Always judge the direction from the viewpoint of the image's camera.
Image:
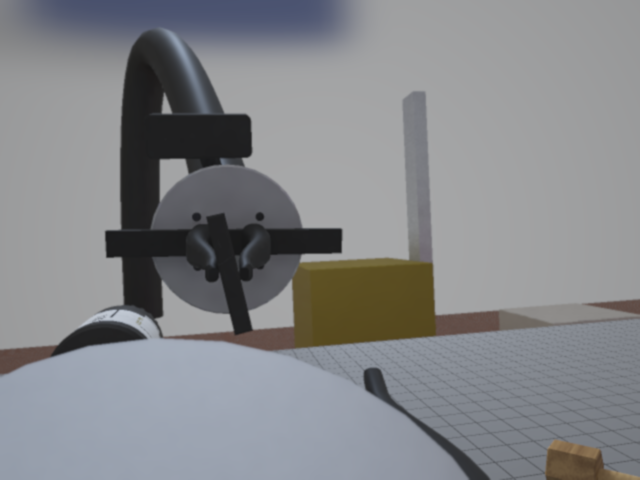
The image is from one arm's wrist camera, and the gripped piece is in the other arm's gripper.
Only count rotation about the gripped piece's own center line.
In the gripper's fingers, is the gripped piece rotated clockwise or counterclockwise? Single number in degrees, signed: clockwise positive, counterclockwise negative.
-12.7

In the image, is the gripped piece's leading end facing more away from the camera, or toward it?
Toward

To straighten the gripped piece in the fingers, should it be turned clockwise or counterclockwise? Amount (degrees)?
12.7° clockwise
